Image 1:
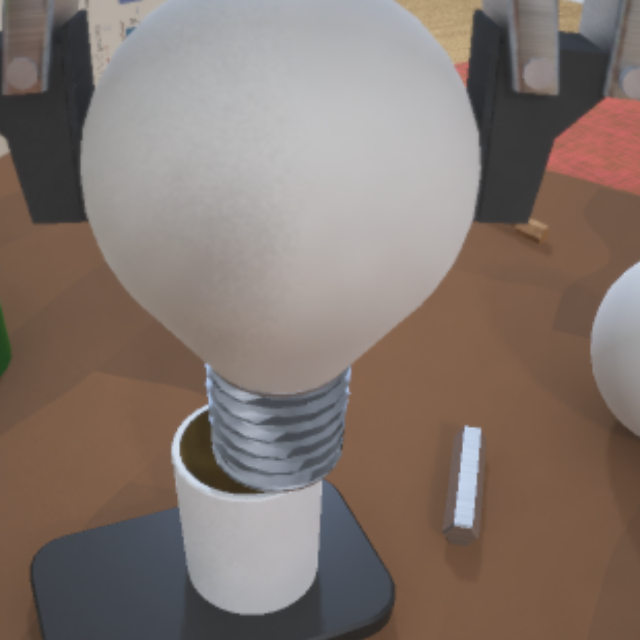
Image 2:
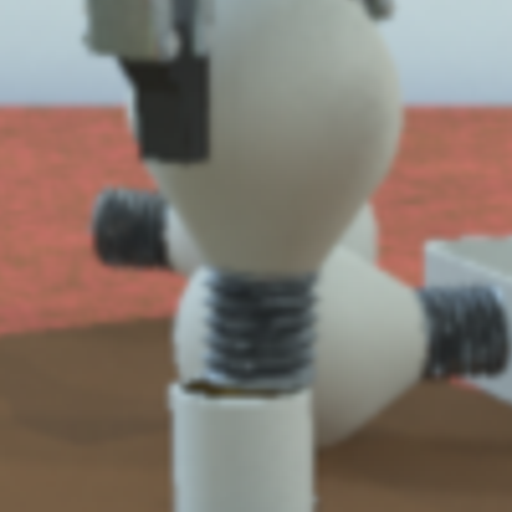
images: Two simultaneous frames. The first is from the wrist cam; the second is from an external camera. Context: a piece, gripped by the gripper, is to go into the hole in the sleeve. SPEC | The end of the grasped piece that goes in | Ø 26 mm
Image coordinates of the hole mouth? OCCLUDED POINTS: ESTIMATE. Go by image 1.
[247, 443]

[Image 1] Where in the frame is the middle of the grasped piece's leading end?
[277, 445]

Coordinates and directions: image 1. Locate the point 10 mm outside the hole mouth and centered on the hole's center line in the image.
[246, 405]

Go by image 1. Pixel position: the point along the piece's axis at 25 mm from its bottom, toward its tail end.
[278, 346]

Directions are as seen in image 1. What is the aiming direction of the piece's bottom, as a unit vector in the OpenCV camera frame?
[-0.01, 0.77, 0.64]

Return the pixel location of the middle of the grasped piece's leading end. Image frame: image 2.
[259, 379]

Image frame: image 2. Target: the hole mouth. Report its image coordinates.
[241, 387]

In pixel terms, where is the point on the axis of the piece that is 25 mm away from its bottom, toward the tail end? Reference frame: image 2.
[262, 266]

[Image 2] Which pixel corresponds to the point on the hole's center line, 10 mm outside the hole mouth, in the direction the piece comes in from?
[240, 342]

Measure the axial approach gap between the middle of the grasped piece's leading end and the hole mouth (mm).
0.8

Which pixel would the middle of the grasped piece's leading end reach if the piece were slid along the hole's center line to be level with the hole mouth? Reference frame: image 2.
[259, 382]

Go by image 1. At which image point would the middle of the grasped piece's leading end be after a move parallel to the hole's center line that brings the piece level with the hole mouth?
[277, 448]

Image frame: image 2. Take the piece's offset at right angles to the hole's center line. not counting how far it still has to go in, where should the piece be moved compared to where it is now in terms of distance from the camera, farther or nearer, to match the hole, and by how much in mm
nearer, 4.6 mm

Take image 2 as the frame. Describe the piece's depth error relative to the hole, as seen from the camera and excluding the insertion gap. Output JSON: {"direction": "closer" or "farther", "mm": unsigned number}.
{"direction": "farther", "mm": 4.6}

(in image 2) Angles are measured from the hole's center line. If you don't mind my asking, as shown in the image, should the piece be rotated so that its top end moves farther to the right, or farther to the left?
Its top end should move 3° farther to the left.

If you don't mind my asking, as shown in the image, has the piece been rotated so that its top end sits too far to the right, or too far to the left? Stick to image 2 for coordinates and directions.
Its top end sits 3° too far to the right.

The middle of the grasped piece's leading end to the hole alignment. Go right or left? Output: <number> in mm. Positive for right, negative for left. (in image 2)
-3.9

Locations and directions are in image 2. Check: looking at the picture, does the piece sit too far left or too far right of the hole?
Too far right

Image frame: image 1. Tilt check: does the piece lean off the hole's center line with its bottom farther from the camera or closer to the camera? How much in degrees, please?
3° farther
